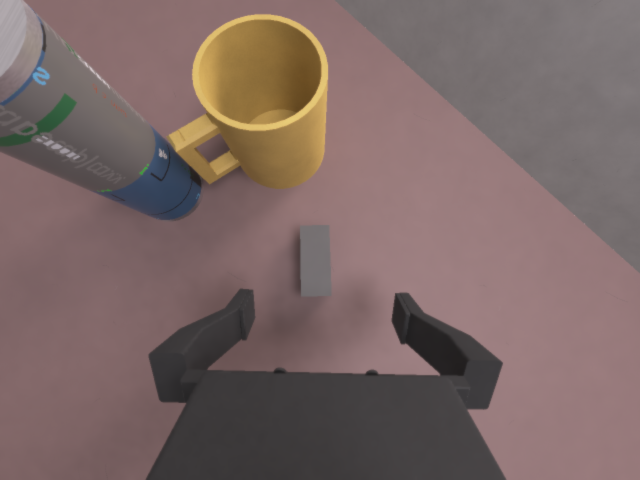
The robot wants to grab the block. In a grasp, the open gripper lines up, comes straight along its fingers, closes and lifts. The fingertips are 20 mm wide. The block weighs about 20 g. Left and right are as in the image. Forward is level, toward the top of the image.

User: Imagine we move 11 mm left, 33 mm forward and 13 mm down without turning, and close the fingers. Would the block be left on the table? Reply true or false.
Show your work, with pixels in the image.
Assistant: Open fingertips: (245, 252) and (368, 255)
Their height above the table: 32 mm
Way in: clear.
Between the pads: nothing. They close 9 mm short of it.
Answer: true
